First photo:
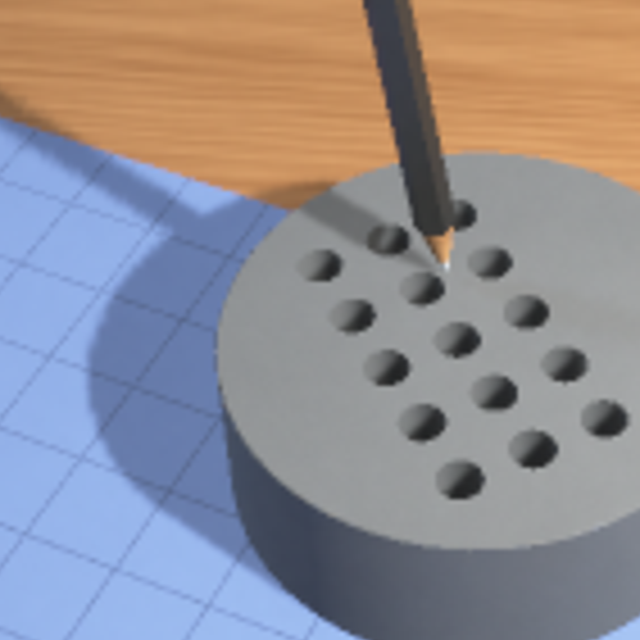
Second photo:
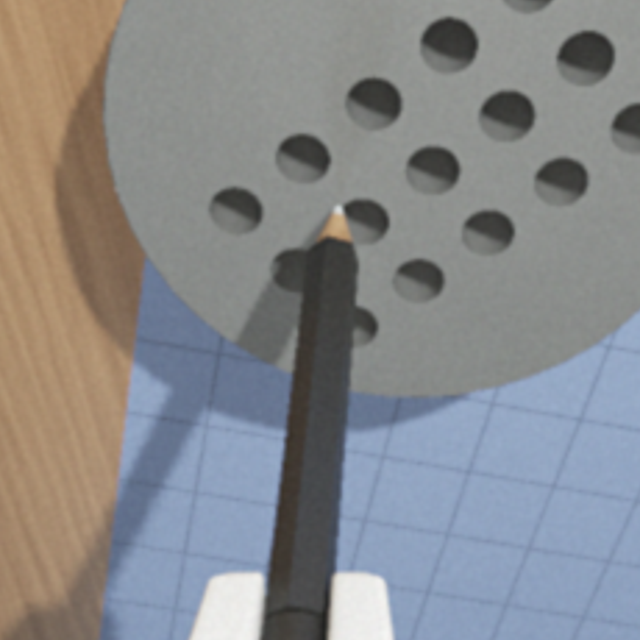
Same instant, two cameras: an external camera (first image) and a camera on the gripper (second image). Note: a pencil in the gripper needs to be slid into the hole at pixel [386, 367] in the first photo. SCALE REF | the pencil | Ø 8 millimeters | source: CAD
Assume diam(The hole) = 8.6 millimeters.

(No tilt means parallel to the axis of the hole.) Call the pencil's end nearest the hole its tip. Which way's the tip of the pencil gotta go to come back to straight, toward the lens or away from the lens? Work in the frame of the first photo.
Away
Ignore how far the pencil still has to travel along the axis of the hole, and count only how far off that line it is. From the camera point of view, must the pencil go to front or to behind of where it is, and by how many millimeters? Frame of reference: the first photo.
To front, 21.8 mm
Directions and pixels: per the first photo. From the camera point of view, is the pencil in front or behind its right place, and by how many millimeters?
Behind, 21.8 mm
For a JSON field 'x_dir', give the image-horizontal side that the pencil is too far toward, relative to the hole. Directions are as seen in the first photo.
right
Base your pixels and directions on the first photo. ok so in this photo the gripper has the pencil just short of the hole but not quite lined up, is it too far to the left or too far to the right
too far to the right
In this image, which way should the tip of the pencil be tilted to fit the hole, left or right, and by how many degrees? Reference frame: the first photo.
Left, 8.0 degrees
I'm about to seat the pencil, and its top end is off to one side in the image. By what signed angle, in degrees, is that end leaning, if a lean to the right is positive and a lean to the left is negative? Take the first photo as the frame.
-8.0°
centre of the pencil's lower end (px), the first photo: [445, 270]
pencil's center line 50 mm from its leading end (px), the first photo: [400, 62]
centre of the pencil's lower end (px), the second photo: [338, 207]
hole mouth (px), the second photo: [488, 233]
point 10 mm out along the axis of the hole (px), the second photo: [492, 265]
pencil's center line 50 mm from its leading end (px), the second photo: [315, 443]
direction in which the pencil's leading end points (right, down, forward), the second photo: [0.03, -0.70, 0.72]
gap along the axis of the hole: 1.9 mm
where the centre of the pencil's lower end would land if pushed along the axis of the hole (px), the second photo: [338, 201]
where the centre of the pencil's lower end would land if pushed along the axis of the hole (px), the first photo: [445, 277]
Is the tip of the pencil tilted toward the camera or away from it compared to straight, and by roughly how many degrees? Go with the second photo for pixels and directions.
Toward the camera, 8.6°
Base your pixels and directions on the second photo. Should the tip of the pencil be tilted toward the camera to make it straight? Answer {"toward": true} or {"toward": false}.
{"toward": false}
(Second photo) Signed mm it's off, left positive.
23.8 mm
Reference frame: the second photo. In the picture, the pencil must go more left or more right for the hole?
More right
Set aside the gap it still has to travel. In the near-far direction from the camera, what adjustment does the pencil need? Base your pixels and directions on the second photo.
Move it farther from the camera.
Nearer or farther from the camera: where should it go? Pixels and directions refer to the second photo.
farther
